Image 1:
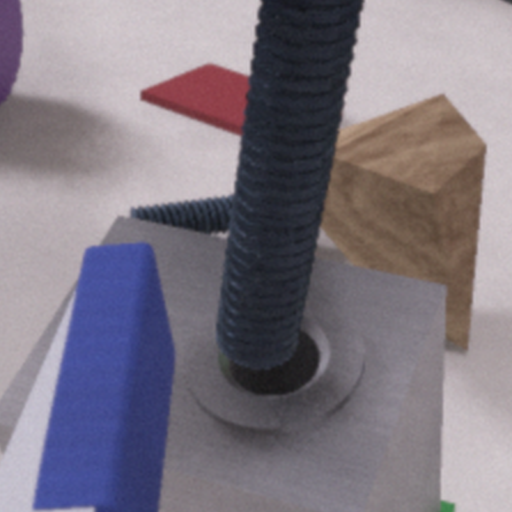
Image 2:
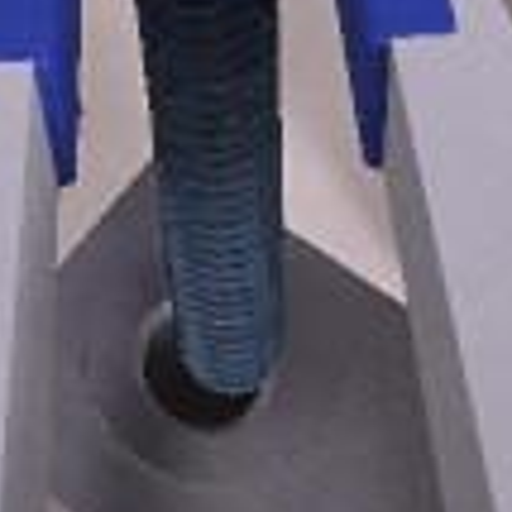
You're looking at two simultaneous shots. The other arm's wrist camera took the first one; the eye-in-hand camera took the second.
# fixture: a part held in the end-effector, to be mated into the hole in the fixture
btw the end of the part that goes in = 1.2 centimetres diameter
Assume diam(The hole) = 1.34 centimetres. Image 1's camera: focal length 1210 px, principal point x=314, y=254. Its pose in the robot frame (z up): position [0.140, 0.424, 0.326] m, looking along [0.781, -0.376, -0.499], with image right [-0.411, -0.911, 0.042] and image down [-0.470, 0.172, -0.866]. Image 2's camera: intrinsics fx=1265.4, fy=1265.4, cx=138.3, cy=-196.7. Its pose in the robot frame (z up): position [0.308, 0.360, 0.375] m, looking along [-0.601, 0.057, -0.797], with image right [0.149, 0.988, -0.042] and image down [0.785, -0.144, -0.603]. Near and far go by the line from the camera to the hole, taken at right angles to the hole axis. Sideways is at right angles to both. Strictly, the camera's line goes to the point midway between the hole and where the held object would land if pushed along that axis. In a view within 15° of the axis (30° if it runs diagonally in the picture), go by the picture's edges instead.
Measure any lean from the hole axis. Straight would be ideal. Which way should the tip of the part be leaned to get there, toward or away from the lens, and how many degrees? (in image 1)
Away from the lens, 2°
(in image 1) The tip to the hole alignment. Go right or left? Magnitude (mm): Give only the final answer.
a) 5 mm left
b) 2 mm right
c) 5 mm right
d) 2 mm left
b
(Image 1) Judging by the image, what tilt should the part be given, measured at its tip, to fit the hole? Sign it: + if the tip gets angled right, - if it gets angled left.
12°
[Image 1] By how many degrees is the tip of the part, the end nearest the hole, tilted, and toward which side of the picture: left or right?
12° to the left
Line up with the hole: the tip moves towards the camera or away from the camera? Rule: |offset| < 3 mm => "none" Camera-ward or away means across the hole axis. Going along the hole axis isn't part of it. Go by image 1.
none
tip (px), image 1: x=256, y=340
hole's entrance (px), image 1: x=273, y=353
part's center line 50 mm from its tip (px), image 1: x=305, y=41
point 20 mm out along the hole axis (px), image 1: x=261, y=258
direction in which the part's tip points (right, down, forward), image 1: [-0.14, 0.73, 0.67]
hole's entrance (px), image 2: x=204, y=360
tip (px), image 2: x=231, y=342
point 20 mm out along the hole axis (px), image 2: x=237, y=260
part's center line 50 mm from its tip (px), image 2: x=210, y=43
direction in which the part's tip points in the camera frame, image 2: [0.08, 0.77, 0.63]
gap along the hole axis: 4 mm
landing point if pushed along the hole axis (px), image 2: x=224, y=361
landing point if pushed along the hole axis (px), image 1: x=258, y=357
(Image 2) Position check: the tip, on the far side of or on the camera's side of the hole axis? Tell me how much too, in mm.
far side, 1 mm
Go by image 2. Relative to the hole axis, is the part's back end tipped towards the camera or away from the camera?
towards
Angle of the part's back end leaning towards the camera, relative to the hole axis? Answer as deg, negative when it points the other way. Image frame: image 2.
5
